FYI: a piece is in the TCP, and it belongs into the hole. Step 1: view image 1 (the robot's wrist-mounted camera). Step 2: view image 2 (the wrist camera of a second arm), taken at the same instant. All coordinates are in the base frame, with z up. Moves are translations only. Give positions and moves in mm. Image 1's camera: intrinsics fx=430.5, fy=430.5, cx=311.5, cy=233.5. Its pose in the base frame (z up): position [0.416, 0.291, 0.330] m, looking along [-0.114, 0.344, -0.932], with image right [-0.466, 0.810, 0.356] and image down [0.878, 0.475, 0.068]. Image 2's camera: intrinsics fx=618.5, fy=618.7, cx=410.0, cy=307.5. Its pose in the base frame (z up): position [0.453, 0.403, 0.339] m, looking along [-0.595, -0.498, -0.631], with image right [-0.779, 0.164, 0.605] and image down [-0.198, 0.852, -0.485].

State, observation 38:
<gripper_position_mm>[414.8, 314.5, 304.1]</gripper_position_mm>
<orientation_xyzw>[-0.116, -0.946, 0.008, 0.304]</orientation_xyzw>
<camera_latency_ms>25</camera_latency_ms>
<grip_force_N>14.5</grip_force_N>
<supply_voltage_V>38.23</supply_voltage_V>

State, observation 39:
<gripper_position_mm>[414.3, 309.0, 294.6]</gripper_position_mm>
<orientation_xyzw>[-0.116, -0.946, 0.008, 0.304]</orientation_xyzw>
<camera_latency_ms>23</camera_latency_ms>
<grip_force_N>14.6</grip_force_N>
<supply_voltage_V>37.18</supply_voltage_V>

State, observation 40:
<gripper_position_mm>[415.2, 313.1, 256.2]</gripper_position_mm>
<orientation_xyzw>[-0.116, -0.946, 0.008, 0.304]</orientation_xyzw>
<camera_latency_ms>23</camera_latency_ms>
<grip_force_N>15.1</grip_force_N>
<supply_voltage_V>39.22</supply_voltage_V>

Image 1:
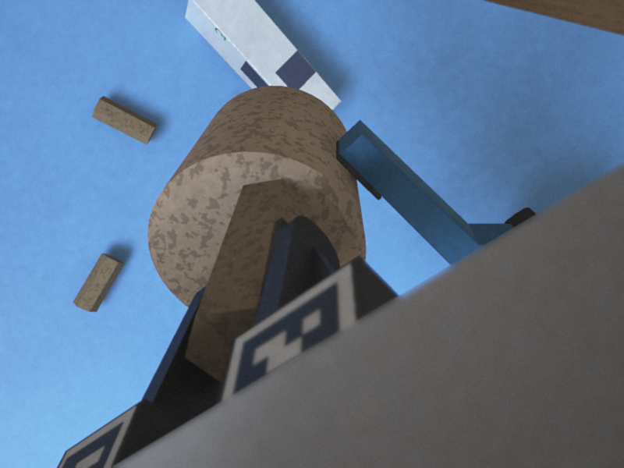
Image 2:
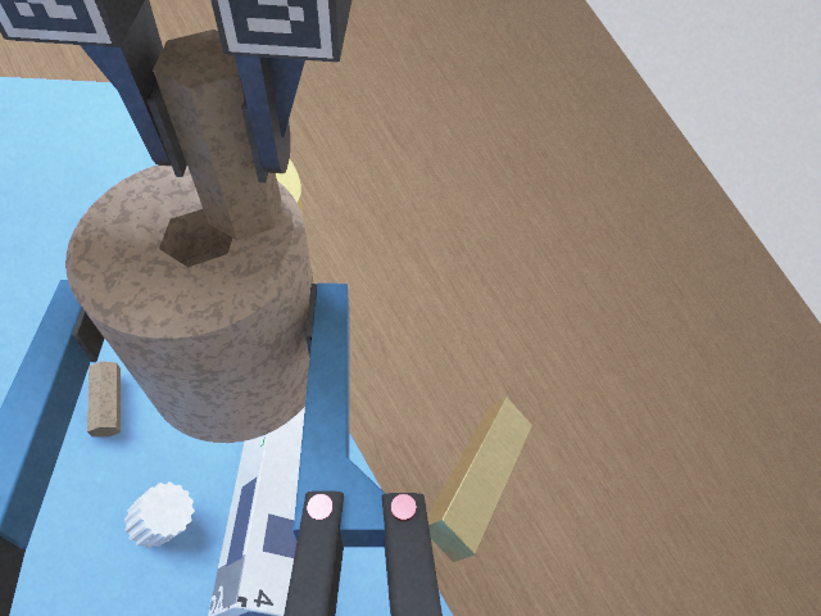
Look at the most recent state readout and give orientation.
[-0.116, -0.946, 0.008, 0.304]
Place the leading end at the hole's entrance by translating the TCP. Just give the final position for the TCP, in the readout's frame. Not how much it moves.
[423.3, 318.6, 250.6]
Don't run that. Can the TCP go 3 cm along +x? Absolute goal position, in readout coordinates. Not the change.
[445.2, 313.1, 256.2]
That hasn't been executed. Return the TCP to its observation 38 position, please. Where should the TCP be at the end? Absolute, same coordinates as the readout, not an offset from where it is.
[414.8, 314.5, 304.1]
